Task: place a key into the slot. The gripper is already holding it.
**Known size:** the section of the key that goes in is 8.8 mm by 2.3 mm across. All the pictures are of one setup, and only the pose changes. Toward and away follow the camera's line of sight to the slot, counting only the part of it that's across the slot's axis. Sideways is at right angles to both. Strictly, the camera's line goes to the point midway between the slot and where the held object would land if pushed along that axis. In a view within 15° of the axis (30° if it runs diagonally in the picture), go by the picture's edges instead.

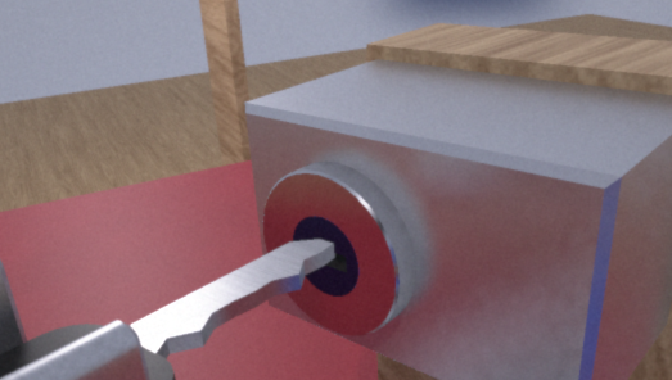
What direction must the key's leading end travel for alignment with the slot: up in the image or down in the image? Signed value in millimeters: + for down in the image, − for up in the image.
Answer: 0.9
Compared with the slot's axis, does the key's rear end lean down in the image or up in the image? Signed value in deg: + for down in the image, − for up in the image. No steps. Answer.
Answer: -0.7
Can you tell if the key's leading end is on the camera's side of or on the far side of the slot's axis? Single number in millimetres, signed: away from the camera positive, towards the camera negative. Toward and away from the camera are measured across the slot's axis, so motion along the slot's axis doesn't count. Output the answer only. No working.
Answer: -13.4
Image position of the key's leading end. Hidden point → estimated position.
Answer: (327, 248)
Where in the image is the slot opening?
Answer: (324, 256)

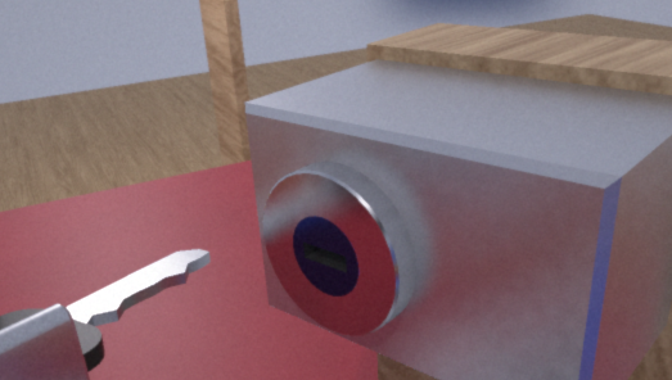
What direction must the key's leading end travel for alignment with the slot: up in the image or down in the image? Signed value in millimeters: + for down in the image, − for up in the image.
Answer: 10.6
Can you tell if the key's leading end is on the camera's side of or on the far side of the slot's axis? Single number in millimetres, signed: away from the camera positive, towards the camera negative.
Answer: 30.5
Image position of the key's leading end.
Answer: (204, 255)
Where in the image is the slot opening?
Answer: (324, 256)

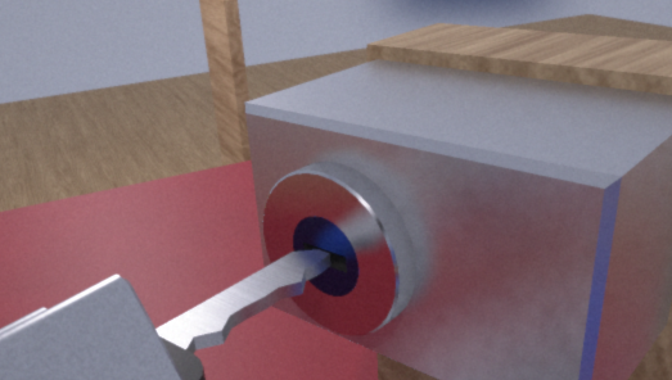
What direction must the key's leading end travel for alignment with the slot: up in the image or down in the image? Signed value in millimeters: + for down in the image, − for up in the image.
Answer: 0.0
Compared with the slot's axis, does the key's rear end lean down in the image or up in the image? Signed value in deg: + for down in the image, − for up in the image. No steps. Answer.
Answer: 0.4
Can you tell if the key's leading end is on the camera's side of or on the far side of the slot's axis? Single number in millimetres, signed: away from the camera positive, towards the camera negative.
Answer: -0.1
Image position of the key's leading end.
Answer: (324, 257)
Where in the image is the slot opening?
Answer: (324, 256)
